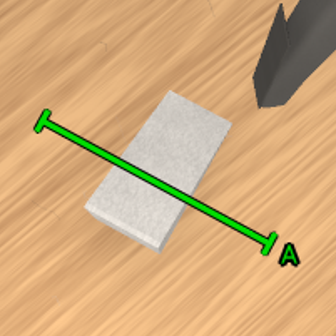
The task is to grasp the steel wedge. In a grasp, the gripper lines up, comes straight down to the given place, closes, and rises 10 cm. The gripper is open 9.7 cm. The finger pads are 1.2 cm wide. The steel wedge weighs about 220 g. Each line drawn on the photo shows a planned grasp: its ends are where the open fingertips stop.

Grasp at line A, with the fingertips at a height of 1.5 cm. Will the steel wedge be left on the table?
No.
